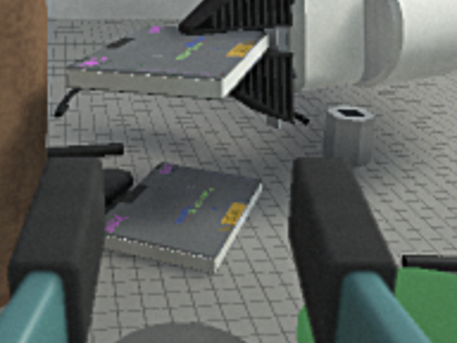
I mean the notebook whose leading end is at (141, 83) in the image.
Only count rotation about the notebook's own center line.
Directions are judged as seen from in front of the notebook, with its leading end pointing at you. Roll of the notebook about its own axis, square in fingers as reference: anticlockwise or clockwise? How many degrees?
clockwise, 4 deg

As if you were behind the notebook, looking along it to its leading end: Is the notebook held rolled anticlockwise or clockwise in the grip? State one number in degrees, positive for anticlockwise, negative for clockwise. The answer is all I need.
4

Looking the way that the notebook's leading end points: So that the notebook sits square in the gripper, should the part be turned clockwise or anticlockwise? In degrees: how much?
clockwise, 4 deg
